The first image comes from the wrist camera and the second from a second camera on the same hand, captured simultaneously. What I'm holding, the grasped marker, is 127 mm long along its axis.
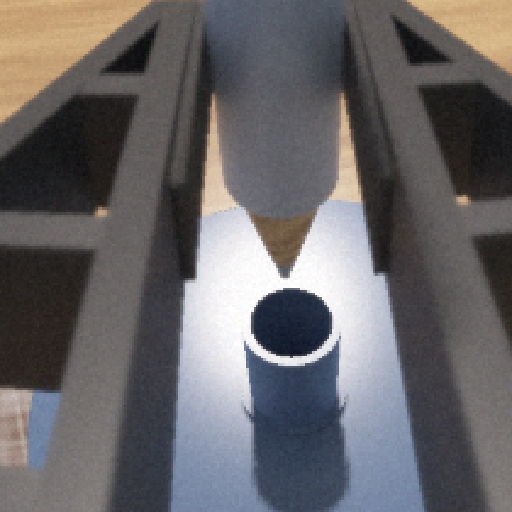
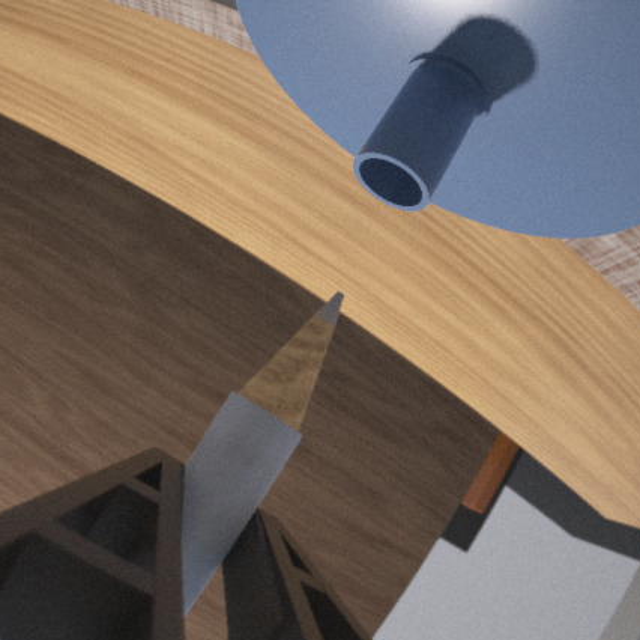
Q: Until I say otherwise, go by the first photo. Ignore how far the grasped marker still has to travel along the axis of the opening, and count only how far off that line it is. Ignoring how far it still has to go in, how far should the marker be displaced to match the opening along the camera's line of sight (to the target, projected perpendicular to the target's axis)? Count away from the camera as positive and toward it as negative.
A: +9 mm
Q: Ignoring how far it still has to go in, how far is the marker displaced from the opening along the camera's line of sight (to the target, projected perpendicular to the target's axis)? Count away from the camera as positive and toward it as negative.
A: -9 mm
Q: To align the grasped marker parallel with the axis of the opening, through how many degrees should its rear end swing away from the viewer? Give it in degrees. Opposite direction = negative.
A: 0
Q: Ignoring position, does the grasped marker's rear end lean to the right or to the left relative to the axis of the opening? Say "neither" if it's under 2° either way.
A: neither
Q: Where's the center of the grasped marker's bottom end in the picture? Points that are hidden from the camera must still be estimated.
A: (285, 275)
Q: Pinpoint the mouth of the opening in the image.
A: (291, 321)
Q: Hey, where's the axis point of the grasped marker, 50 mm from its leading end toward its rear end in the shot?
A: (276, 43)
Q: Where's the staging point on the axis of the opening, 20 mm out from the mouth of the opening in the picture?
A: (289, 268)
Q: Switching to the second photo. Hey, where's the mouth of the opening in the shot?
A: (390, 183)
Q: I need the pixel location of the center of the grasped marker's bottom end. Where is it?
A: (340, 293)
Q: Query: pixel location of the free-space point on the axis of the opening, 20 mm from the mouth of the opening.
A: (348, 250)
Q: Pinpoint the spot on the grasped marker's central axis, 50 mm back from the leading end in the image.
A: (199, 521)
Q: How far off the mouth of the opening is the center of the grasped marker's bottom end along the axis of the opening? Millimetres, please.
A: 32 mm
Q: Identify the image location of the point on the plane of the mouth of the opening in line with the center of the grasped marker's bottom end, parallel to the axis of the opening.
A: (412, 173)
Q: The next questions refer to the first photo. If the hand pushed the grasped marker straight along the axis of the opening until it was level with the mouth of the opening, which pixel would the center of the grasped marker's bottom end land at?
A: (289, 361)
